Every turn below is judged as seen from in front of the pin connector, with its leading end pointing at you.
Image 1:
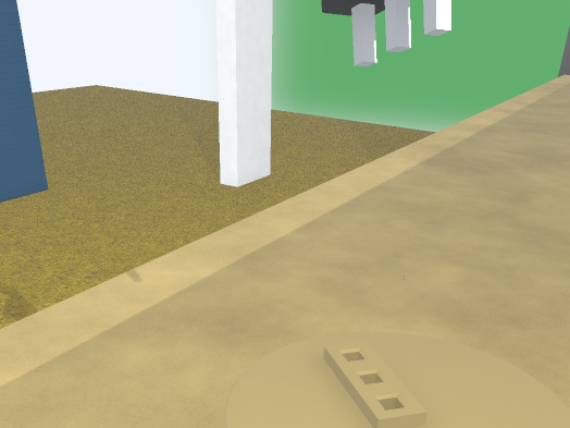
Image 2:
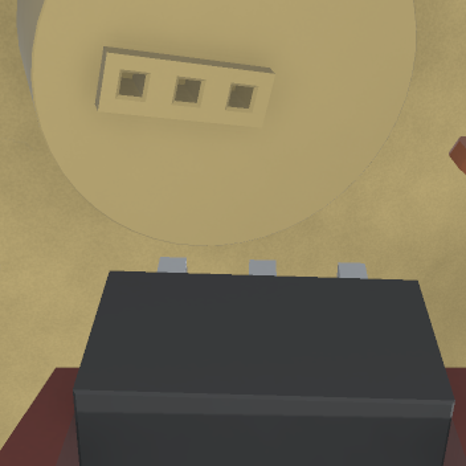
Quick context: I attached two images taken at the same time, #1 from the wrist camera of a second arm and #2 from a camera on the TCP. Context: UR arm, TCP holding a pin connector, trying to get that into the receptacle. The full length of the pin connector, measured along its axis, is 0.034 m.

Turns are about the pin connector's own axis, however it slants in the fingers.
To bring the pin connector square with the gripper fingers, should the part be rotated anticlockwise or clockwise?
clockwise
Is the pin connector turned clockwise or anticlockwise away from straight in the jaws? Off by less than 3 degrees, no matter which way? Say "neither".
neither
